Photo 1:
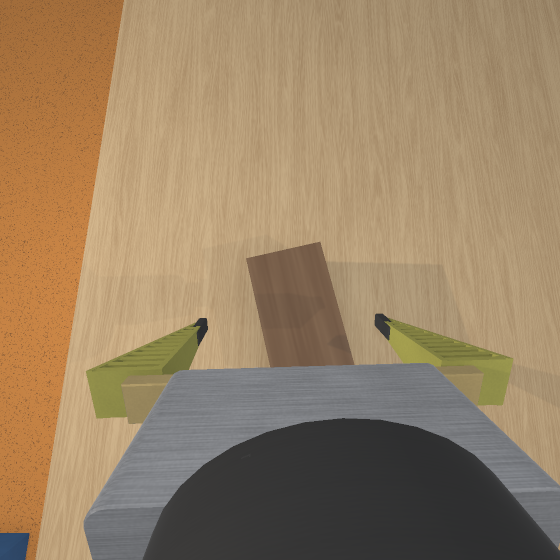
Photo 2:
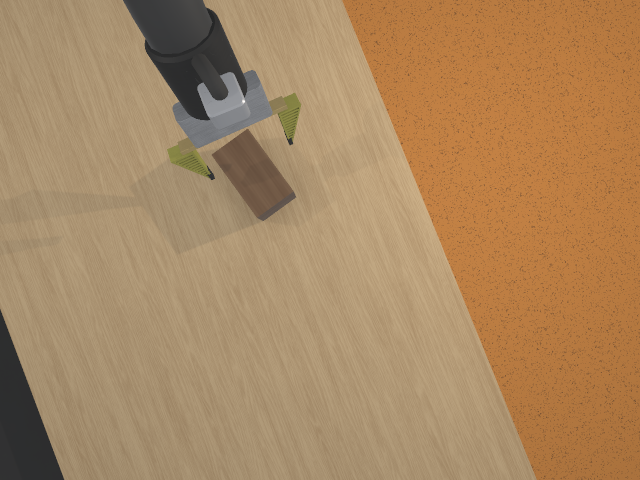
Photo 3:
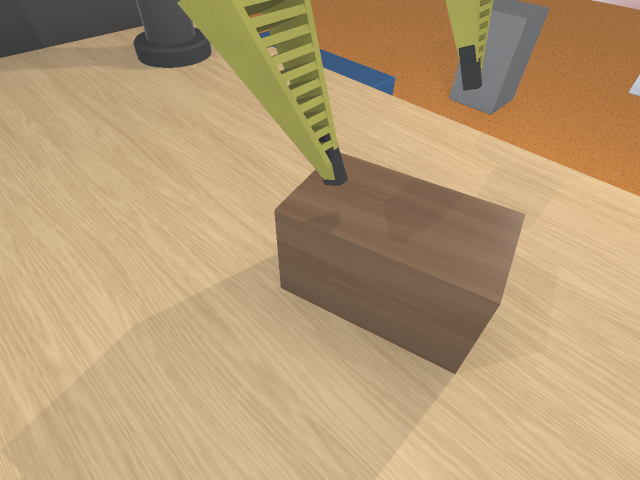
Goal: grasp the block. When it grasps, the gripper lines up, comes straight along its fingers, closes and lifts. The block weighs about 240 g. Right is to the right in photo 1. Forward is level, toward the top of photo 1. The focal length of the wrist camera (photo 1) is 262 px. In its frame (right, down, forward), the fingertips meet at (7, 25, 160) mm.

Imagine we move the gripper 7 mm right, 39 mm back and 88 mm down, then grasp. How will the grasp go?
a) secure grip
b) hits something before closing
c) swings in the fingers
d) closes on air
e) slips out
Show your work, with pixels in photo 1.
Open fingertips: (238, 369) and (349, 366)
Their height above the table: 13 mm
Way in: clear.
The fingers overlap it by 33 mm from their tips.
Width at the pads: 61 mm
Once gripped, the pads press on it head-on.
Weight: about 240 g
Center of mass: (296, 316)
The pads can hold that.
Answer: a

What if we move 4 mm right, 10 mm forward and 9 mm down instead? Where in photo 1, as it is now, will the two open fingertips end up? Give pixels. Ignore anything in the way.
(218, 307) and (373, 303)

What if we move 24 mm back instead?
(205, 365) and (377, 360)

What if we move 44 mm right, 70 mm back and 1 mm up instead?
(279, 450) and (460, 444)

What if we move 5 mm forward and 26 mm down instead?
(217, 317) and (360, 314)

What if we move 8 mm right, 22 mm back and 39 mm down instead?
(231, 354) and (368, 350)

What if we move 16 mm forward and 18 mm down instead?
(215, 301) and (363, 297)

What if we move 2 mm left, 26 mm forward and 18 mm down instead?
(213, 286) and (359, 283)

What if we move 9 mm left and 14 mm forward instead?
(194, 300) and (358, 296)
